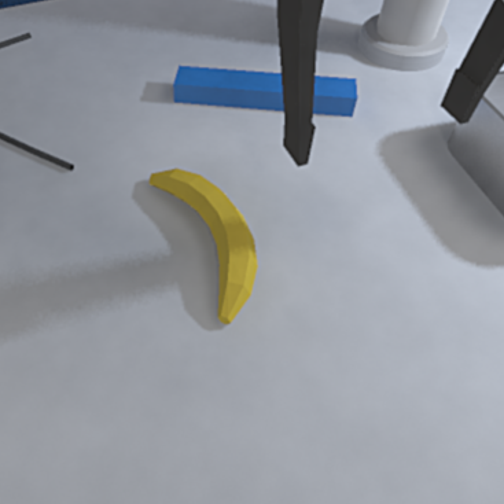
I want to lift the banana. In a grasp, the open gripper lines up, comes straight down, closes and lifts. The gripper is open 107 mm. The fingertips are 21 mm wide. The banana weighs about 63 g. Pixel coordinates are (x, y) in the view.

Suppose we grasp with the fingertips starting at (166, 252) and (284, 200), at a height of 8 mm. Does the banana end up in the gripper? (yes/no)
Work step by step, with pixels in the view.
Way in: clear.
The fingers overlap it by 16 mm from their tips.
Width at the pads: 31 mm
Once gripped, the pads press on it about 5° from head-on.
Weight: about 63 g
Center of mass: (216, 225), 8 mm horizontally from the middle of where it's gripped
The pads can hold that.
Answer: yes
